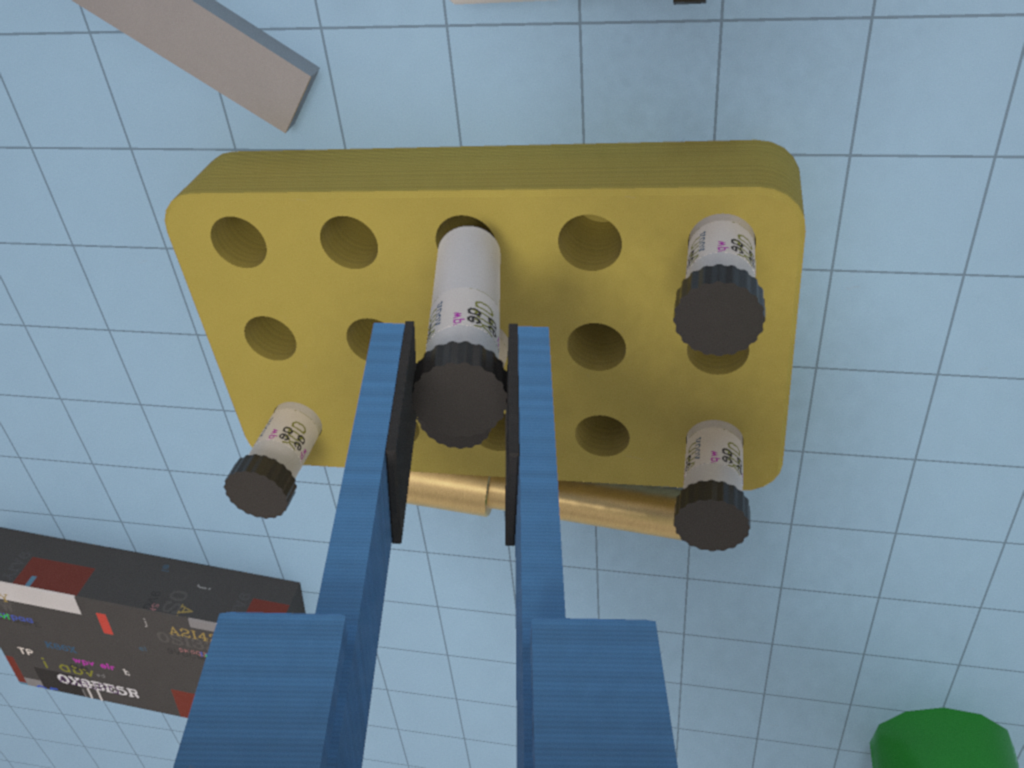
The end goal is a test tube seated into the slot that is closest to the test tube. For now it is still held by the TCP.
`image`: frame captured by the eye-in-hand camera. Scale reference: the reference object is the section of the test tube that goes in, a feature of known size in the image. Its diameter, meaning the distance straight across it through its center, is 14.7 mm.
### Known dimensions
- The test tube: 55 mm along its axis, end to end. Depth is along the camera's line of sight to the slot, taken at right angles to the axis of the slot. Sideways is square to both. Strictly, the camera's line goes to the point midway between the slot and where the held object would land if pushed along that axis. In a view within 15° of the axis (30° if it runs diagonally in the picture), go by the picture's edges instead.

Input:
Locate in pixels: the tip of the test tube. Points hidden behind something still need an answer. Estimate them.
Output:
[469, 251]

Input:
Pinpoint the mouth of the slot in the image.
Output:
[465, 243]

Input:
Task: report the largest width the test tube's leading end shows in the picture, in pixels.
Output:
56

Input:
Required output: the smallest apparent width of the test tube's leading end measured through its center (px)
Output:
48

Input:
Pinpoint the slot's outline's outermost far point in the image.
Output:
[455, 266]

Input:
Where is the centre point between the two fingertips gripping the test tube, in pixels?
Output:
[461, 366]

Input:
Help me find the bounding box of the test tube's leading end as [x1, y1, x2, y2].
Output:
[441, 227, 497, 275]

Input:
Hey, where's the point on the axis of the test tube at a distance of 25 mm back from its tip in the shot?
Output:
[465, 311]

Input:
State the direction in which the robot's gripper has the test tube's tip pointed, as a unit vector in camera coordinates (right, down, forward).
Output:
[0.00, -0.62, 0.78]

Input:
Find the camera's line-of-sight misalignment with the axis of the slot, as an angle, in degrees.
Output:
33

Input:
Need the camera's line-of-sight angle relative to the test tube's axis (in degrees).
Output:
30

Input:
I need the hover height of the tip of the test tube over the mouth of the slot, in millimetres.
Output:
7.2

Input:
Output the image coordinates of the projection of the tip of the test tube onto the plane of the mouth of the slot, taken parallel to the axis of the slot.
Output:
[476, 236]

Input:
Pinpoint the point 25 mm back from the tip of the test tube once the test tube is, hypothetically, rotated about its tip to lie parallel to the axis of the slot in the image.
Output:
[442, 311]

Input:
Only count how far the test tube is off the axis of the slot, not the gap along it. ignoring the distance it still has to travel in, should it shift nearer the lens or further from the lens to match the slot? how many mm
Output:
further from the lens, 2.9 mm

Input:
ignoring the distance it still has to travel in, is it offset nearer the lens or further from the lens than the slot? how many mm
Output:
nearer the lens, 2.9 mm

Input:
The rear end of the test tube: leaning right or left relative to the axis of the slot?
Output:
Right

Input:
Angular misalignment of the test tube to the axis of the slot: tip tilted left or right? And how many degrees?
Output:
10° left

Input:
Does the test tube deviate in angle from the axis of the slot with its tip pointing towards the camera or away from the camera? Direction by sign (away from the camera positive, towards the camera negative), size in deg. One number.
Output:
+5
